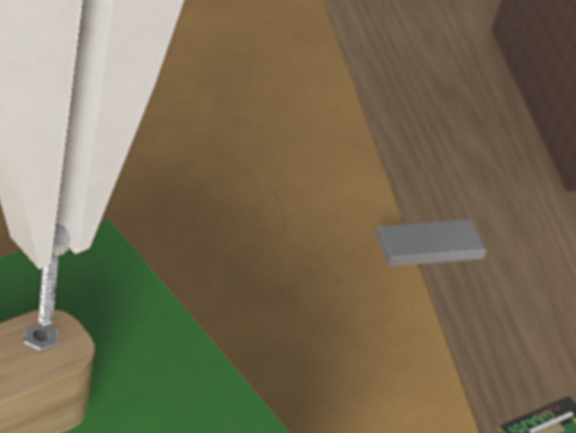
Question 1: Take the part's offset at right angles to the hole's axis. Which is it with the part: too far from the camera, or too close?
Too far from the camera, 2 mm.
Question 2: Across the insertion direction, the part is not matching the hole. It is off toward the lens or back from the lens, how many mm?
Back from the lens, 2 mm.
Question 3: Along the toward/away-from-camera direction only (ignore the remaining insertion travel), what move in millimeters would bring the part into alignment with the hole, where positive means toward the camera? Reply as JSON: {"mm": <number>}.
{"mm": 2}
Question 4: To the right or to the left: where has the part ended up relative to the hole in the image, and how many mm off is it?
To the right, 1 mm
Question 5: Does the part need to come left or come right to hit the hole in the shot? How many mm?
Left, 1 mm
